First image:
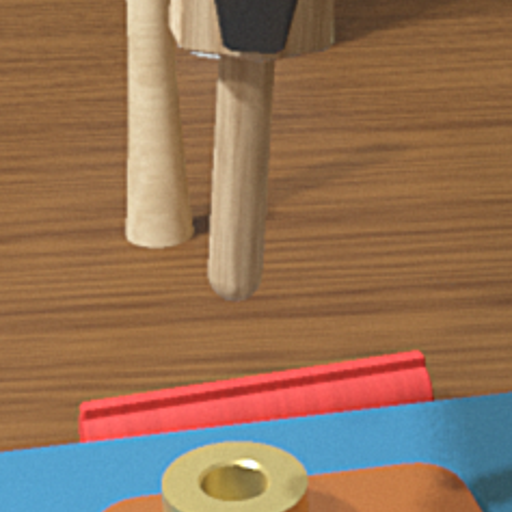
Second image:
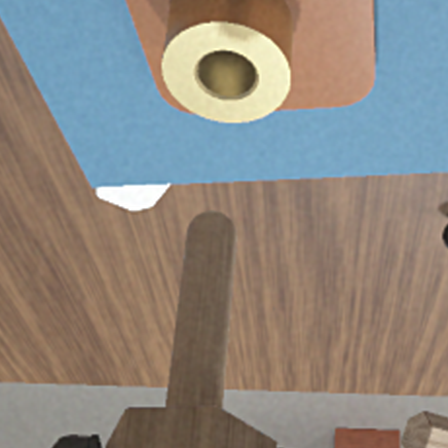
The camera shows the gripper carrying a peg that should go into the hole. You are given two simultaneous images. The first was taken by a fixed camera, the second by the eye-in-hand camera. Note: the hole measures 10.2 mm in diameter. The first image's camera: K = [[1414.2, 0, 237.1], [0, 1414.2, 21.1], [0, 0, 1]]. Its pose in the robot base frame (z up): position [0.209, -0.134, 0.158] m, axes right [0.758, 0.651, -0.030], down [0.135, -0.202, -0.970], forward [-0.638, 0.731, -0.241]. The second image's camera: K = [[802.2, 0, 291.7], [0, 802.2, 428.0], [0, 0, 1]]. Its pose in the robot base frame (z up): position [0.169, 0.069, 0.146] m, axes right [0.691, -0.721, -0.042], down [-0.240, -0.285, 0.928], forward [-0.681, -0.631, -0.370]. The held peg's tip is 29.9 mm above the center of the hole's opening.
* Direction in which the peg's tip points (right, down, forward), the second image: [0.04, -0.90, 0.44]
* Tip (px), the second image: (213, 217)
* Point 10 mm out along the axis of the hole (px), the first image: (232, 420)
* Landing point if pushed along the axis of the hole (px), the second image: (227, 72)
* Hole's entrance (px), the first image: (234, 480)
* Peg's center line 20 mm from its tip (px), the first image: (241, 168)
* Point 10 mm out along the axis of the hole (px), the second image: (222, 121)
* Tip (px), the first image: (234, 297)
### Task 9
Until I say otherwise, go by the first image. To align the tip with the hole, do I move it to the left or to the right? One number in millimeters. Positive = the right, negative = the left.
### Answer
-0.8
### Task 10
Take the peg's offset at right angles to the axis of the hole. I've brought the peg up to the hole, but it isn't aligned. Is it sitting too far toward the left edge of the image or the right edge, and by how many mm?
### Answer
The right edge, 0.8 mm
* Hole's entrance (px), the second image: (226, 76)
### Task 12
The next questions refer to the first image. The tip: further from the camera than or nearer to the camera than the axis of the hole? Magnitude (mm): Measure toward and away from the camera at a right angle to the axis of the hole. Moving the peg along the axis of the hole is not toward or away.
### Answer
Nearer, 0.2 mm
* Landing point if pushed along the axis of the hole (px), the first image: (240, 480)
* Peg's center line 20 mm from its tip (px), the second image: (202, 323)
